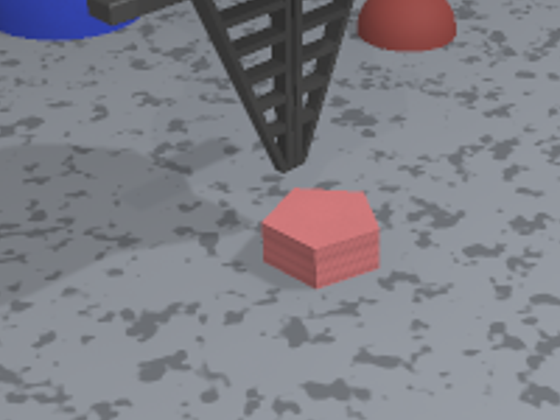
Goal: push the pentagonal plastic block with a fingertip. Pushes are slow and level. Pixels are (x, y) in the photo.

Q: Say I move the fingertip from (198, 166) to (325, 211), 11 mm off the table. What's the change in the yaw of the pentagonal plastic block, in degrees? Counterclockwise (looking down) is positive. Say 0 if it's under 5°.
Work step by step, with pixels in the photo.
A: In the photo, it goes mostly right.
The center of mass is at (323, 235). Projected to the push's height, it's at (323, 227).
The push's line passes above the center of mass.
Pushing right, above the center of mass, turns it clockwise.
Answer: -21
